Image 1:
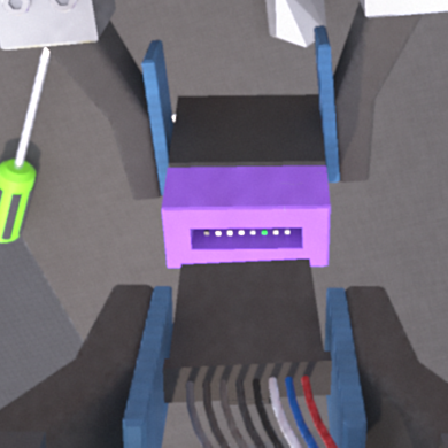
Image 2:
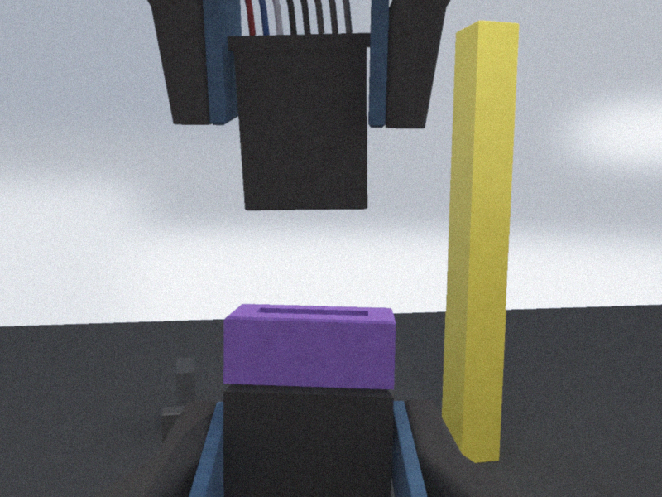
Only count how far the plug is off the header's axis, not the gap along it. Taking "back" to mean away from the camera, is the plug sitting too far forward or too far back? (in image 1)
too far forward

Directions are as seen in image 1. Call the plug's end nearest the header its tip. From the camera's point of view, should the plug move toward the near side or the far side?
Toward the far side.

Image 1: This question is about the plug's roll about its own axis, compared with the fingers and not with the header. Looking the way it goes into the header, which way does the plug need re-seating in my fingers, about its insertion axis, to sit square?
Clockwise

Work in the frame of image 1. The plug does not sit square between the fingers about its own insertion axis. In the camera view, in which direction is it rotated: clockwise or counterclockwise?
Counterclockwise

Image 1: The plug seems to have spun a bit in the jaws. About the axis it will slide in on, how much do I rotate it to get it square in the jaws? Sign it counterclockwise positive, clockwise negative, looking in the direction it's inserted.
-2°

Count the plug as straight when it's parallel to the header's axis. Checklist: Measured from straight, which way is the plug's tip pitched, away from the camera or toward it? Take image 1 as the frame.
The tip is pitched 14° away from the camera.

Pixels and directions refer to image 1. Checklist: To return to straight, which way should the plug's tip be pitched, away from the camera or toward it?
The tip should be pitched 14° toward the camera.
